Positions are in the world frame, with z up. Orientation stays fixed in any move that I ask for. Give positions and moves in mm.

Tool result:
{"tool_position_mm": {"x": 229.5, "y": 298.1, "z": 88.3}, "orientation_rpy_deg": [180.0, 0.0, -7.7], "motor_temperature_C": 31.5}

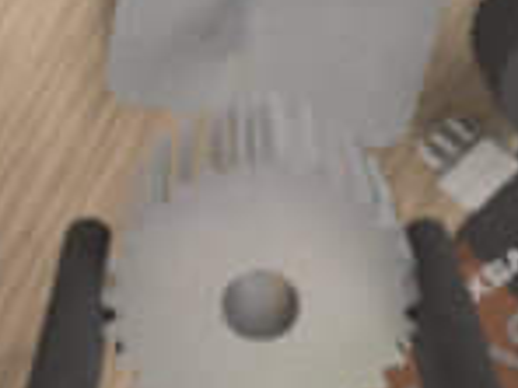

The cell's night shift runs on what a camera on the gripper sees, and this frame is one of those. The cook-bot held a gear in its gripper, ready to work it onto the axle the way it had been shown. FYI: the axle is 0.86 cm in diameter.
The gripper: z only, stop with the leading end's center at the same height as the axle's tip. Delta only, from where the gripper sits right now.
{"x": 0.0, "y": 0.0, "z": -45.3}
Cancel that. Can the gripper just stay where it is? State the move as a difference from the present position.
{"x": 0.0, "y": 0.0, "z": 0.0}
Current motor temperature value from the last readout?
31.5 C
